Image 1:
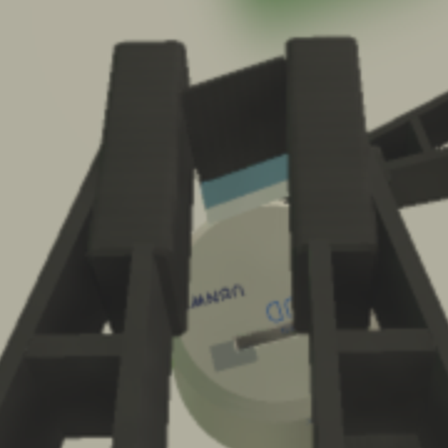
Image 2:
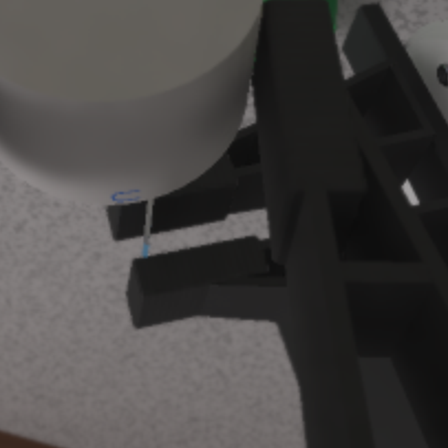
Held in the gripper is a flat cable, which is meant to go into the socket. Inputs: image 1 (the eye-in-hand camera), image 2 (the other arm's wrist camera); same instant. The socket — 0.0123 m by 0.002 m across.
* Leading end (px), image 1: (250, 206)
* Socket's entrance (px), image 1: (272, 334)
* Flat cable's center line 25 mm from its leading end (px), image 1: (234, 91)
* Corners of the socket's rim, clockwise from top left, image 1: (234, 337), (307, 319), (310, 331), (237, 350)
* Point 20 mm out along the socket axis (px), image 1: (273, 285)
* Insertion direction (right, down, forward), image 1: [0.02, 0.63, 0.77]
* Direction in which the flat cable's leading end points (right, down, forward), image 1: [0.07, 0.65, 0.76]
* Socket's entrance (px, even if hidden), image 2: (152, 75)
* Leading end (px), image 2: (149, 206)
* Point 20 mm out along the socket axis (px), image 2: (151, 147)
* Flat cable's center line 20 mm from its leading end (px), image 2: (146, 248)
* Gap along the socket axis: 46 mm
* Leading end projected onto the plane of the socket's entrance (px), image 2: (151, 58)
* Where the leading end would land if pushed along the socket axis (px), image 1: (255, 338)
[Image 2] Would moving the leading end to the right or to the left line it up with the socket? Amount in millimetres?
0 mm
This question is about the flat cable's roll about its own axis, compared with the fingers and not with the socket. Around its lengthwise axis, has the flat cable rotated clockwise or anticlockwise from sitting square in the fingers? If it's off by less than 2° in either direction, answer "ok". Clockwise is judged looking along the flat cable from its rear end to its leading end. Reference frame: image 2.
Anticlockwise
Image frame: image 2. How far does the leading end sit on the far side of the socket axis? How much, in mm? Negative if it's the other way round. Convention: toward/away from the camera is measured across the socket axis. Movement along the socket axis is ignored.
3
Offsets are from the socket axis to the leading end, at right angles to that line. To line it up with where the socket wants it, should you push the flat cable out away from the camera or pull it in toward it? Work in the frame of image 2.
Pull in
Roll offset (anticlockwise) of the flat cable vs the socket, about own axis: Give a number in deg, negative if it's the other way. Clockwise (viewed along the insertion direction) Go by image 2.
6
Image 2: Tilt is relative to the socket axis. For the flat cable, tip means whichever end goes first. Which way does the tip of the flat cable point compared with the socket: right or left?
Right
